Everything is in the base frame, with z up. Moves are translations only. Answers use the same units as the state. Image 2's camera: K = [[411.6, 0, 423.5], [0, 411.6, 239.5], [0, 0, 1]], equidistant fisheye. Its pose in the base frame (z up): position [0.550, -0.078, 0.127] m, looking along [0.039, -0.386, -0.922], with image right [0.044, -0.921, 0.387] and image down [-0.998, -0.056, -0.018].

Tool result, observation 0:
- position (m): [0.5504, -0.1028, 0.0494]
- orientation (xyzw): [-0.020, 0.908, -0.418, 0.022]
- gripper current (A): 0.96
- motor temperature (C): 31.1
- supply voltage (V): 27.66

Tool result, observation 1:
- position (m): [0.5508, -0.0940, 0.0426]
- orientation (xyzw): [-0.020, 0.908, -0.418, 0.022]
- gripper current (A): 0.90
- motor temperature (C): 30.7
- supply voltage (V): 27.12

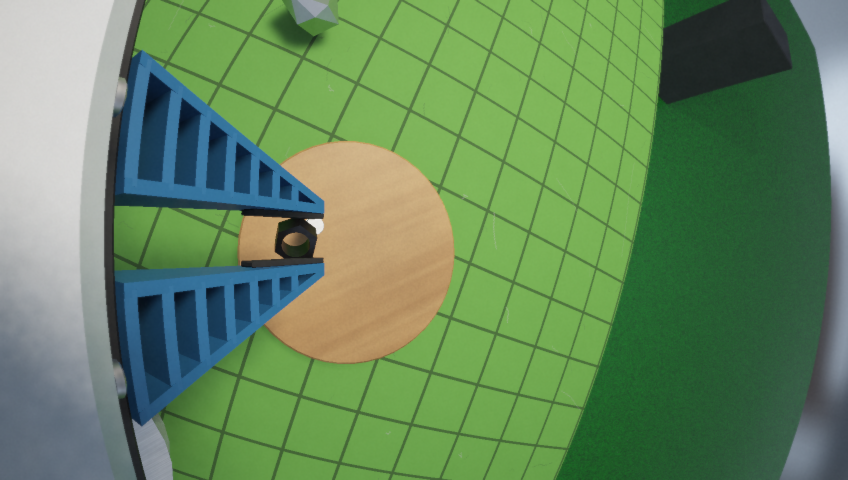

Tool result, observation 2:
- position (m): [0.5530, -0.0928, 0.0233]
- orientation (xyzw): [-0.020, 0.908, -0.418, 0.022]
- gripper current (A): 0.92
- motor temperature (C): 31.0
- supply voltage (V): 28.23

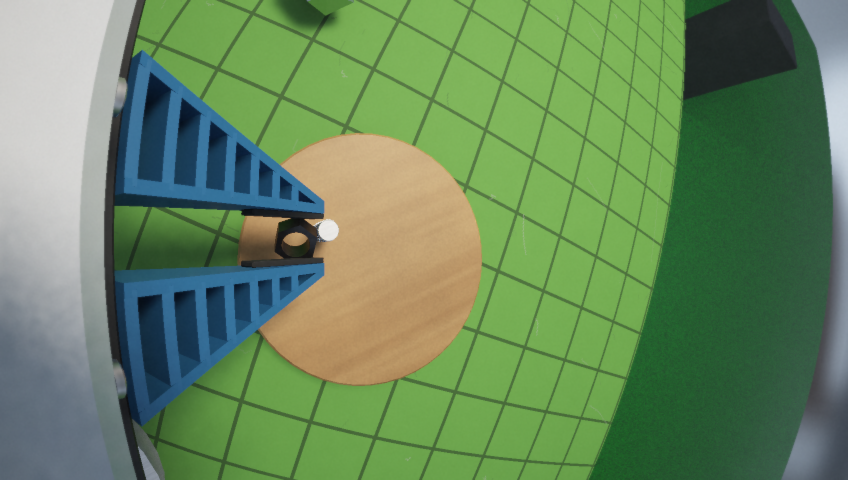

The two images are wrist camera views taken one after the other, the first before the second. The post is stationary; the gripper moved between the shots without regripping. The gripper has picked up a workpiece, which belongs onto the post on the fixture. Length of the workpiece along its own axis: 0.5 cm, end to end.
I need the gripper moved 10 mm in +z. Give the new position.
[0.5530, -0.0928, 0.0333]
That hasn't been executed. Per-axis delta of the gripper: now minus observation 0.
[0.0026, 0.0100, -0.0261]
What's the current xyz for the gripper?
[0.5530, -0.0928, 0.0233]
